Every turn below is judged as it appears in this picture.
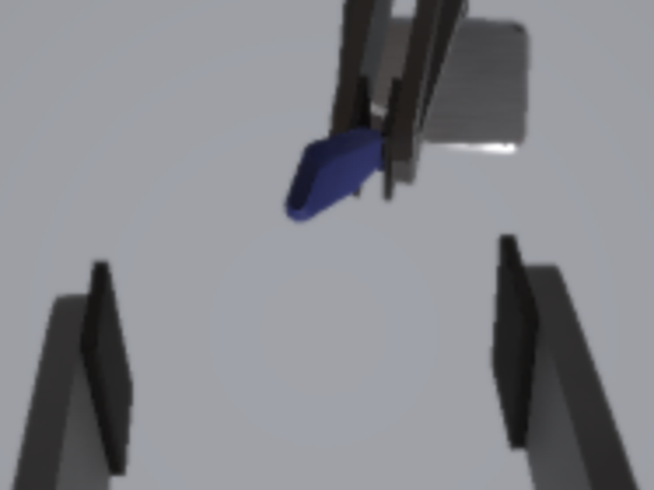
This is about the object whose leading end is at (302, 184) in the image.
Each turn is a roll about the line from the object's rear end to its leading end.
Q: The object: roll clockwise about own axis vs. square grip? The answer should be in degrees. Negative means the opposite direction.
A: 15
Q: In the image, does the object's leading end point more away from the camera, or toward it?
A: toward
